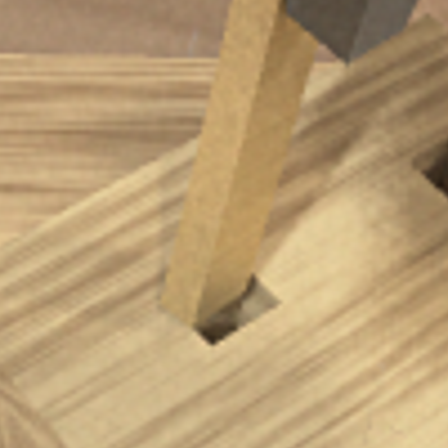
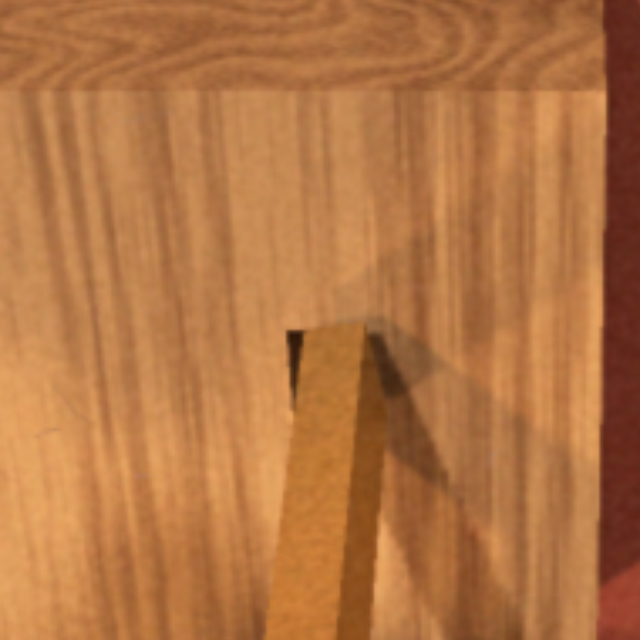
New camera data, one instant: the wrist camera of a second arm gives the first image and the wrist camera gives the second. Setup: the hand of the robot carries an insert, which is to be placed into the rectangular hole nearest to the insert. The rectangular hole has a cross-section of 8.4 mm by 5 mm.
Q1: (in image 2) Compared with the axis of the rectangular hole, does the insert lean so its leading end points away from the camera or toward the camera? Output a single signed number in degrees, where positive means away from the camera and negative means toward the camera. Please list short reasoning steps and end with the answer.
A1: If it were straight, the insert would be seen about 29° from end-on
It's seen about 38° from end-on
Its back end leans 38 - 29 = 9° away from the camera, so its leading end points toward the camera
=> -9
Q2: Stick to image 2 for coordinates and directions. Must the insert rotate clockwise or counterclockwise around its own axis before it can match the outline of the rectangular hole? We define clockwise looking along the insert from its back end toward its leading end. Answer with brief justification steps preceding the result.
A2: Across its leading end, its midline runs from (317, 371) to (376, 364)
Matched to the rectangular hole, that would run from (316, 368) to (377, 367)
So it's rolled about 8° counterclockwise
=> clockwise
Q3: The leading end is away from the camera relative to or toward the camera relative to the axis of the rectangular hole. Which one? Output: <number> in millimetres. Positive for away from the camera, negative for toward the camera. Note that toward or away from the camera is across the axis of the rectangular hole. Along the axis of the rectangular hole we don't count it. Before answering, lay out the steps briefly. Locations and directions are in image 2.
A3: Image 2: leading end at (346, 368), rectangular hole at (327, 387)
Image 1: leading end at (202, 299), rectangular hole at (229, 307)
Let g be the gap along the axis, d the offset away from image 2's camera, and s the offset to the right in image 2
s ≈ 1.0 mm
In image 2 it looks -1.5 mm out along the axis: 0.49 g + 0.87 d - 0.01 s = -1.5
In image 1 it looks -2.5 mm across the axis (right is positive): 0.83 d - 0.55 s = -2.5
Solving: g = 1.1 mm, d = -2.3 mm
=> -2.3
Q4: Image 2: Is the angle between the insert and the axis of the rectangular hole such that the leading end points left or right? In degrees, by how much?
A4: left, 3 degrees
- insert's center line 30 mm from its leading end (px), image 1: (273, 32)
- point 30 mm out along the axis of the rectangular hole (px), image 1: (264, 69)
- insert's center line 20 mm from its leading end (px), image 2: (325, 580)
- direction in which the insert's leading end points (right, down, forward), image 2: [0.00, -0.67, 0.74]
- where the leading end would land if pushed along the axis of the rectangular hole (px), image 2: (348, 360)
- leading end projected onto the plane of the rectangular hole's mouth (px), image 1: (201, 307)
